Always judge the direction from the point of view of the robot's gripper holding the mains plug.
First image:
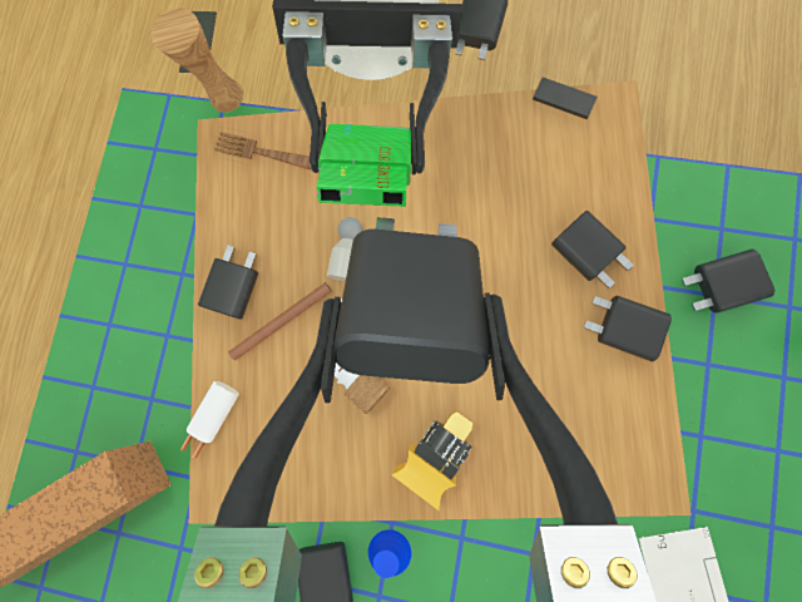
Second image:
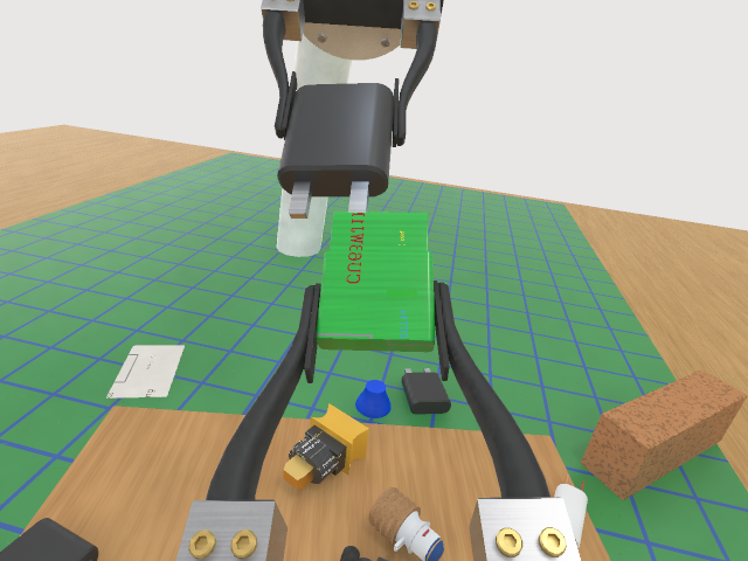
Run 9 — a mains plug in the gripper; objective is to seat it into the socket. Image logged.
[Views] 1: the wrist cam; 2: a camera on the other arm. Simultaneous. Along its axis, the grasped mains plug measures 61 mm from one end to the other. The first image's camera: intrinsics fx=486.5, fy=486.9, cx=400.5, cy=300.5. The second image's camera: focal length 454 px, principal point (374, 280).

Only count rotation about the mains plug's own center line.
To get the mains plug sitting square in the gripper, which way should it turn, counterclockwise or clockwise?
Counterclockwise
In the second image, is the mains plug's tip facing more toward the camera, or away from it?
Toward
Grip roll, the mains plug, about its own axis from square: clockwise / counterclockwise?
Clockwise
